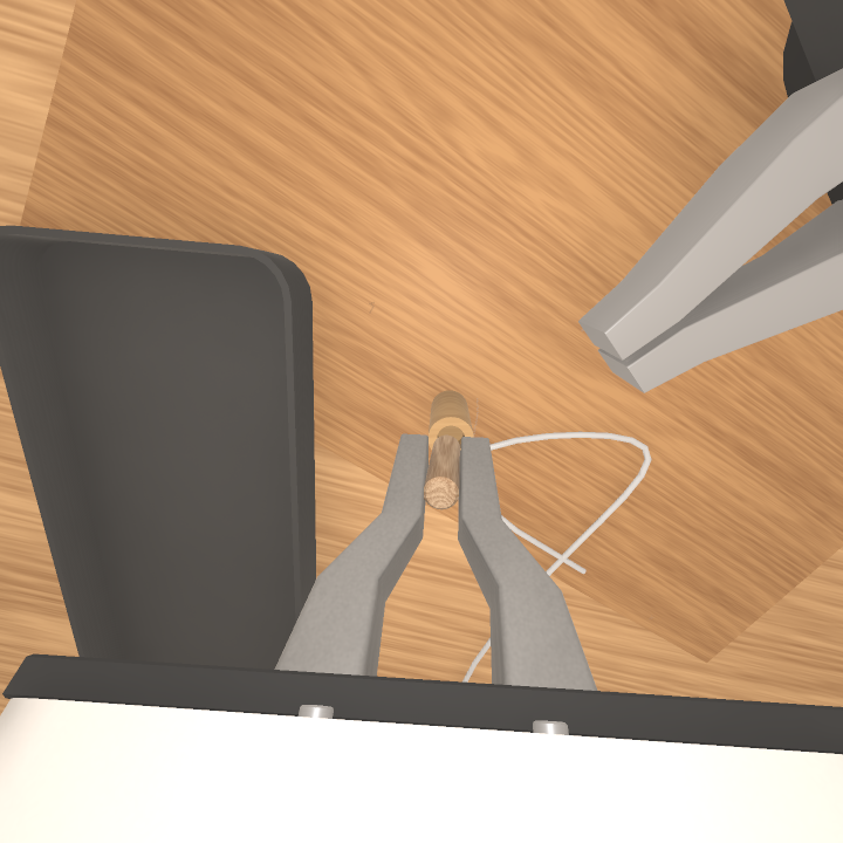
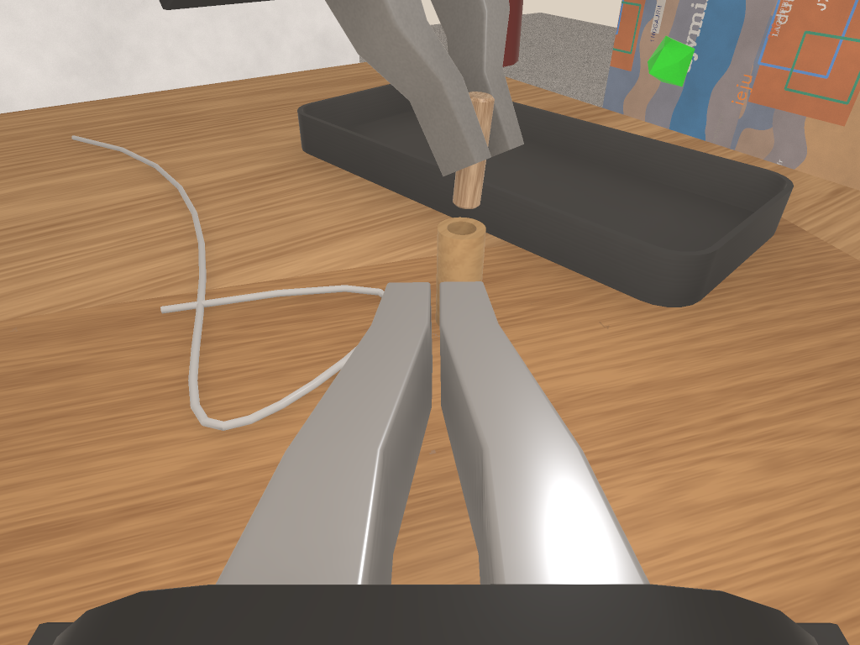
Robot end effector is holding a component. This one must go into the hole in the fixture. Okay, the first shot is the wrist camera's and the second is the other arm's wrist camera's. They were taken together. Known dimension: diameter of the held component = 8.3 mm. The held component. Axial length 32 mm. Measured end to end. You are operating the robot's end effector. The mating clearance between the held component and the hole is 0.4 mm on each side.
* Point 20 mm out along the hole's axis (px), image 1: [452, 465]
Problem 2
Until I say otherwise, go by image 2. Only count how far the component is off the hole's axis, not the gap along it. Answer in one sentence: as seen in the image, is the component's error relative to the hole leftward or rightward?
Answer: Its error is rightward.
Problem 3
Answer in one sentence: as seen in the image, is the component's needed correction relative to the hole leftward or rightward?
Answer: Its needed correction is leftward.
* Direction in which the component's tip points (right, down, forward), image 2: [-0.08, 0.81, 0.58]
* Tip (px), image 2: [466, 204]
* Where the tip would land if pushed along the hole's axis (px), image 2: [464, 226]
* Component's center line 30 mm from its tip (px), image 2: [478, 102]
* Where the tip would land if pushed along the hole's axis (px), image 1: [446, 438]
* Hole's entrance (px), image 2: [461, 228]
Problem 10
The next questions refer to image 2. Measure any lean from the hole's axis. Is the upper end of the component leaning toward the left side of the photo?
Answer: No
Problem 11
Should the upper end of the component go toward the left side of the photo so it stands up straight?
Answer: Yes
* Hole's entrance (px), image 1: [450, 438]
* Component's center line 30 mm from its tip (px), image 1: [441, 491]
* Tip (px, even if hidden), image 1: [446, 447]
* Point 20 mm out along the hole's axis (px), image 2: [464, 165]
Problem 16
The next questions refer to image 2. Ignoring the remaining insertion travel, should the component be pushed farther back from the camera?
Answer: No.
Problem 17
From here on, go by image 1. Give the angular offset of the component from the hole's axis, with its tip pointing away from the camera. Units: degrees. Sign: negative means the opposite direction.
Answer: +3
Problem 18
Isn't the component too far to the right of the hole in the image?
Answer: No
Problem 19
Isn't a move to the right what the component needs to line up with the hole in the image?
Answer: Yes
